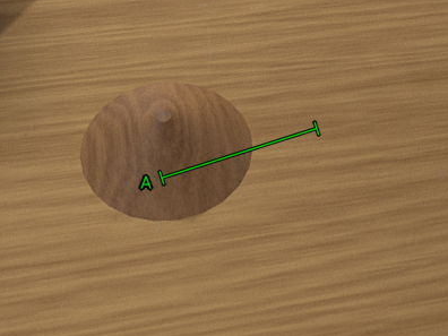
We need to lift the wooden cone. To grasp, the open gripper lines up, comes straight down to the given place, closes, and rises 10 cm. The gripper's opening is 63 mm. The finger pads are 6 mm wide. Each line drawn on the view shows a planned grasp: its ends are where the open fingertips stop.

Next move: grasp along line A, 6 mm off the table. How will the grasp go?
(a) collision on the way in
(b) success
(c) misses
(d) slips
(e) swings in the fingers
a
